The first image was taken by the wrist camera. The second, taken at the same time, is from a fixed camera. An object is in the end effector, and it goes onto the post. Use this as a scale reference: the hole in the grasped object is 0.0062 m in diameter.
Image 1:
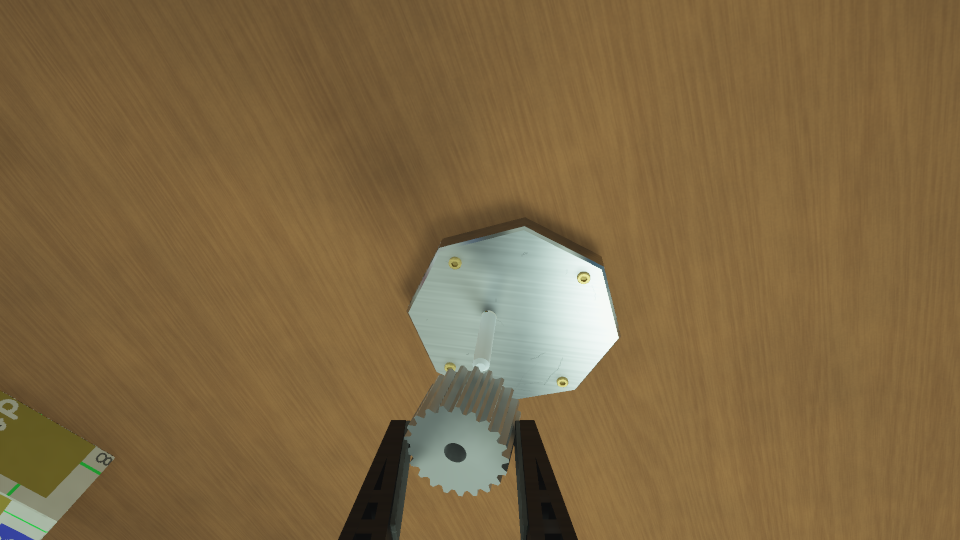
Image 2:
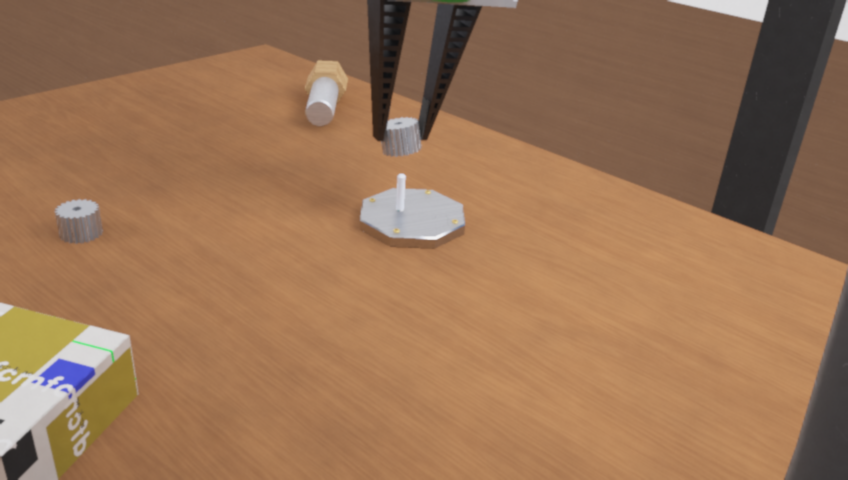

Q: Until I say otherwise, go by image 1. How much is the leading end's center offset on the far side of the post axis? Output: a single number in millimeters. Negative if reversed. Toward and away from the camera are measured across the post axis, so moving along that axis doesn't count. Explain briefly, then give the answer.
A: Image 1: leading end at (473, 407), post at (480, 367)
Image 2: leading end at (402, 150), post at (401, 174)
Let g be the gap along the axis, d the offset away from image 1's camera, and s the offset to the right in image 1
s ≈ -0.1 mm
In image 1 it looks 12.0 mm out along the axis: 0.67 g + 0.75 d = 12.0
In image 2 it looks 17.7 mm out along the axis: 0.9 g - 0.4 d + 0.15 s = 17.7
Solving: g = 19.2 mm, d = -1.1 mm
Final answer: -1.1

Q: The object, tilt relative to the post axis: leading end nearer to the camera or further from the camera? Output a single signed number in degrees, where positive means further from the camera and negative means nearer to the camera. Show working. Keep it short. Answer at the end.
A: Leading end at (473, 407)
20 mm back along its center line: (455, 452)
If it were straight, that would be at (464, 463)
The difference has a component of 7.8 px nearer to the camera
At about 2.53 px/mm, that's 7.8 / 2.53 = 3.1 mm
Its tail end leans asin(3.1 / 20) = 9° that way, so its leading end points further from the camera
Final answer: 9

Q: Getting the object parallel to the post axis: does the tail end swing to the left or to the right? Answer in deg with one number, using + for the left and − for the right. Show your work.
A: Leading end at (473, 407)
20 mm back along its center line: (455, 452)
If it were straight, that would be at (464, 463)
The difference has a component of 10.9 px to the left
At about 3.81 px/mm, that's 10.9 / 3.81 = 2.9 mm
Its tail end leans asin(2.9 / 20) = 8° that way, so its leading end points to the right
Final answer: -8
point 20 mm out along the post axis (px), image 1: (473, 412)
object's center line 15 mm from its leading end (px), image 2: (399, 130)
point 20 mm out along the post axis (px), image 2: (402, 149)
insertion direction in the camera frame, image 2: [-0.06, 0.87, 0.50]
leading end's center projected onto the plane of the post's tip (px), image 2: (401, 174)
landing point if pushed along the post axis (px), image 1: (480, 364)

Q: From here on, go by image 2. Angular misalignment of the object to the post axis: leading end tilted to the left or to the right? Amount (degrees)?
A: 11° right

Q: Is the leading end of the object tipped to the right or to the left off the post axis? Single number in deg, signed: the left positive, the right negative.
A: -11
